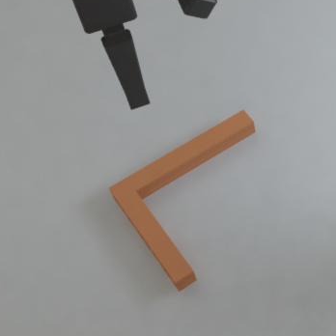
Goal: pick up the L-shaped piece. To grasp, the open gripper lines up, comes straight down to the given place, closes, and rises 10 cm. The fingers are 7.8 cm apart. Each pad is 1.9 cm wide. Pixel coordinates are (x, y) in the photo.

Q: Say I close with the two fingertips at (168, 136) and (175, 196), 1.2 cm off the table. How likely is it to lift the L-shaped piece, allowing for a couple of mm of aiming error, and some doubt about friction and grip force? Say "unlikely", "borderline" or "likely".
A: likely
